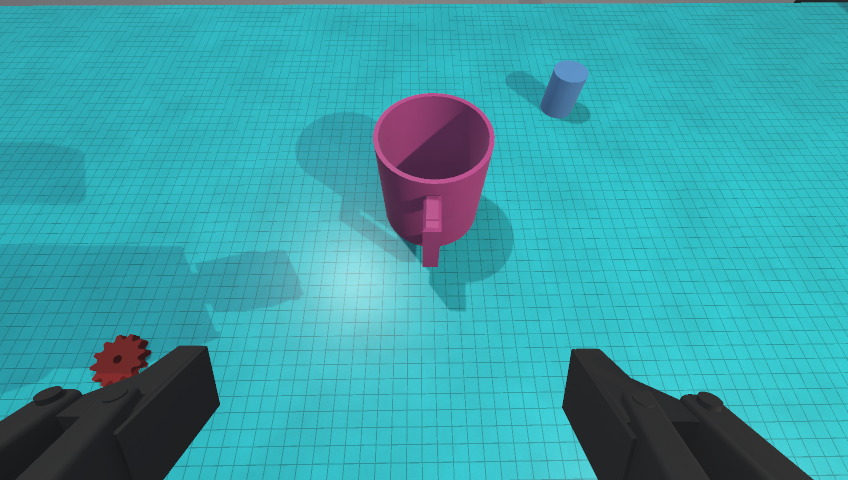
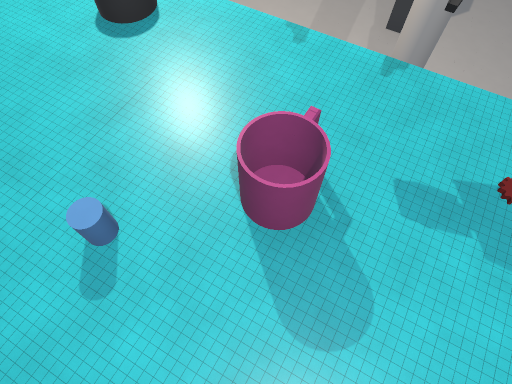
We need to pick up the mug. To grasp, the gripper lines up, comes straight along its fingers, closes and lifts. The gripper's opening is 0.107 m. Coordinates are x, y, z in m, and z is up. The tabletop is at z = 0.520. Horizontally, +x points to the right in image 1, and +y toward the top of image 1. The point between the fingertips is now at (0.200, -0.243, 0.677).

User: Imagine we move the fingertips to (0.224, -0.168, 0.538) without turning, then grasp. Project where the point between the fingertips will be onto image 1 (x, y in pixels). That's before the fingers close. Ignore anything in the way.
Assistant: (441, 289)

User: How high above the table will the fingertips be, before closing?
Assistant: 0.018 m

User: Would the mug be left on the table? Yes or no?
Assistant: Yes

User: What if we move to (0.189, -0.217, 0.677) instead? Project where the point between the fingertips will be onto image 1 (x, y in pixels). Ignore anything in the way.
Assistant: (361, 293)

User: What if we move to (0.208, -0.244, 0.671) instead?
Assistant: (416, 381)

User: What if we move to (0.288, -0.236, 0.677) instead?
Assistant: (669, 352)
